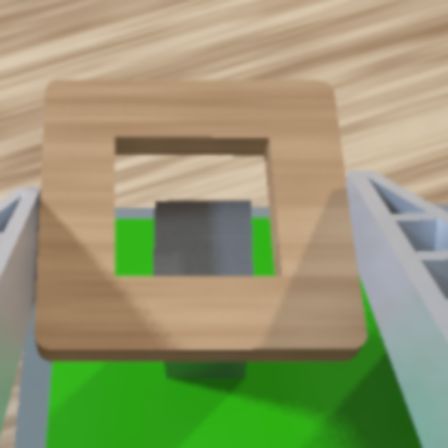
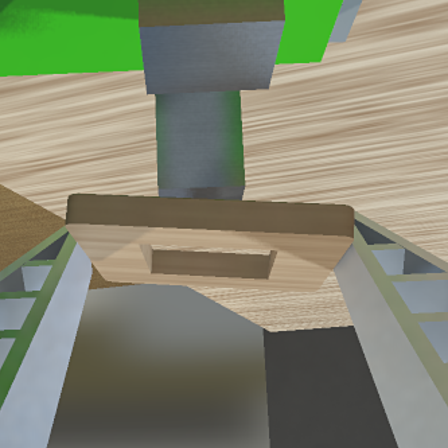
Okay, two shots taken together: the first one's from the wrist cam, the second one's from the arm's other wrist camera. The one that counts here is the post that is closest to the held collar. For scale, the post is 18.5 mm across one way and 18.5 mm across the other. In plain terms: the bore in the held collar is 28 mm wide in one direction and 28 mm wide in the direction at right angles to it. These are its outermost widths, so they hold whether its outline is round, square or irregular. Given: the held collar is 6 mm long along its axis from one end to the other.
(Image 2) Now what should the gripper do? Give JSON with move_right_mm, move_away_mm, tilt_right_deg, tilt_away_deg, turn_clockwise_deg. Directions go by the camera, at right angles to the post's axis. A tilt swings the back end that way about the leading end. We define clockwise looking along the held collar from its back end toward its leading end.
{"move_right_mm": -1.7, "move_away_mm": -0.1, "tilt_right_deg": 6, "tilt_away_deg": 0, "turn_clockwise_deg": 2}
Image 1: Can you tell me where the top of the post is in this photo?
(202, 242)
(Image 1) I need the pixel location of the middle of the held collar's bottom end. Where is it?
(192, 220)
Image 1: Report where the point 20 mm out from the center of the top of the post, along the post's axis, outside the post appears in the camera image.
(201, 187)
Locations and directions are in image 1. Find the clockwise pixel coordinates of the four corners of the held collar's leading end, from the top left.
(47, 98), (326, 99), (359, 361), (36, 362)
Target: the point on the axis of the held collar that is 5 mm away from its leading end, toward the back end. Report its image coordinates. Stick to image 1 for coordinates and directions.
(194, 206)
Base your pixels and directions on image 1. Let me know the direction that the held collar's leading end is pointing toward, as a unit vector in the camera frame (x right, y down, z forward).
[-0.02, 0.45, 0.89]
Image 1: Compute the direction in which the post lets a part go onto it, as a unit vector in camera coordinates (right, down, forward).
[0.08, 0.44, 0.89]
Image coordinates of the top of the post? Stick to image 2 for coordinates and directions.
(200, 201)
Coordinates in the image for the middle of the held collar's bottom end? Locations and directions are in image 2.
(209, 236)
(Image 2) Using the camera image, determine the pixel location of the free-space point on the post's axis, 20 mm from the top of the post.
(204, 288)
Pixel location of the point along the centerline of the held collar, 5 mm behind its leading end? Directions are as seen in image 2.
(208, 258)
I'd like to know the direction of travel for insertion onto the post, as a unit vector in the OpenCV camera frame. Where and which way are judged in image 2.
[-0.03, -0.98, 0.20]
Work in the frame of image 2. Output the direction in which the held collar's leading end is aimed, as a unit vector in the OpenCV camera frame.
[0.07, -0.98, 0.19]
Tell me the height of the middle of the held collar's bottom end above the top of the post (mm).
8.2 mm
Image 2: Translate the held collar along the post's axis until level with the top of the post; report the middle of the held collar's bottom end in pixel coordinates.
(208, 201)
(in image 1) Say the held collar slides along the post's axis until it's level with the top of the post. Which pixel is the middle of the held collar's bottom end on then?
(193, 242)
